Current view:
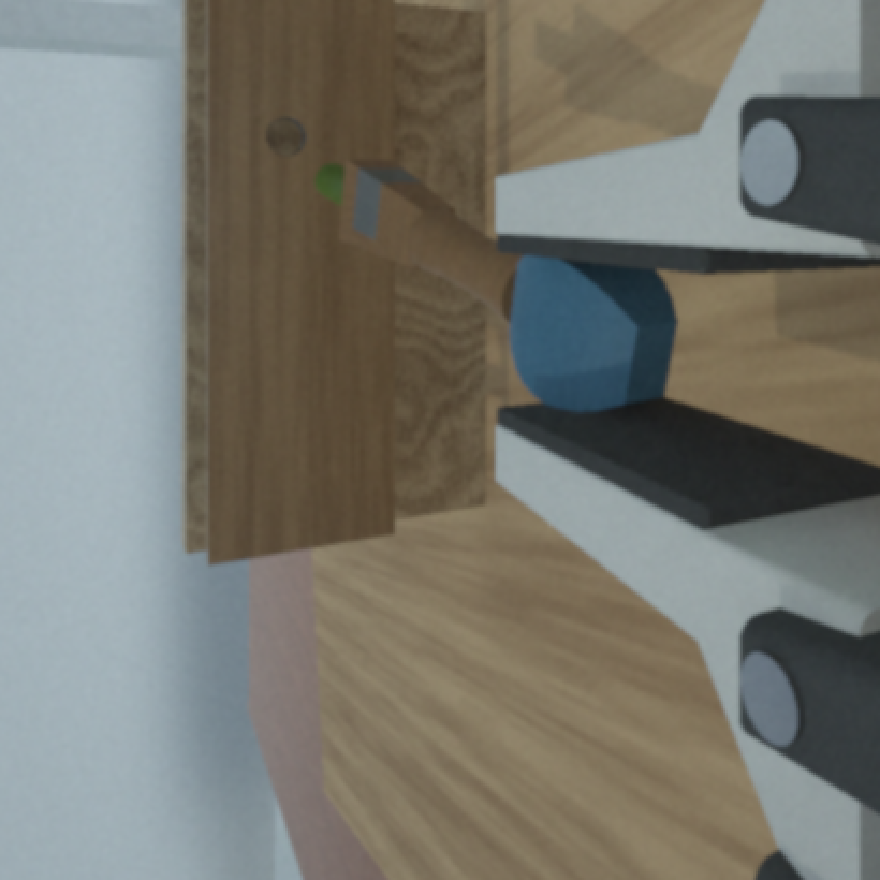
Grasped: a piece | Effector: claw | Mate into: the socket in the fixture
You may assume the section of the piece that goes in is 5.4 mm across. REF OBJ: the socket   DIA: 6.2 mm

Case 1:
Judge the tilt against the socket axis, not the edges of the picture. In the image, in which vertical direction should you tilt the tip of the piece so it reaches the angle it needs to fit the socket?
Down

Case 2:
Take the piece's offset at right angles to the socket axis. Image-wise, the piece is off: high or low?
Low

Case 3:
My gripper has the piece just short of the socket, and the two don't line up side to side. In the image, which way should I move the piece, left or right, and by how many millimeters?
Left, 4.4 mm

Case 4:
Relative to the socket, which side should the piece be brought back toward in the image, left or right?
Left

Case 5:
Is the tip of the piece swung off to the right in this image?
No.

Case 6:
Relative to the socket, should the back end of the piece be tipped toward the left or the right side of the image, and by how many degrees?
Toward the left side, 9.5 degrees

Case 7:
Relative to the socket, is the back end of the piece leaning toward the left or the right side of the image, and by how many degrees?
Toward the right side, 9.5 degrees
